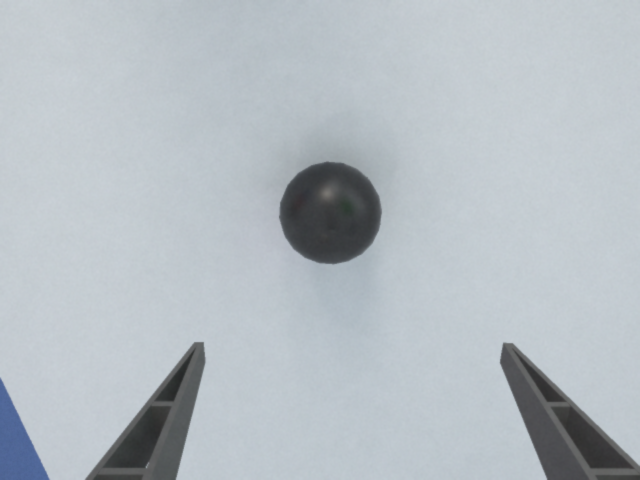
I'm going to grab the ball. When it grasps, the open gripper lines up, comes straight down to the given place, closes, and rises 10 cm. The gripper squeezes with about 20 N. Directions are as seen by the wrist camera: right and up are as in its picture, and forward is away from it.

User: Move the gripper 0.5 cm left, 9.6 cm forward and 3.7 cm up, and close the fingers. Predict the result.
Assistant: It's held firmly, and lifts cleanly.

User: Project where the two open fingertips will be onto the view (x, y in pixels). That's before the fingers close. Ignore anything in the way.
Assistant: (238, 227) and (421, 227)

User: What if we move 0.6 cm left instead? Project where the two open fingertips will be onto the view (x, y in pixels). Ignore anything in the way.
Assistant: (182, 352) and (478, 353)

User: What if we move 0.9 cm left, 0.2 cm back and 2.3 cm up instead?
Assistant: (171, 269) and (472, 270)
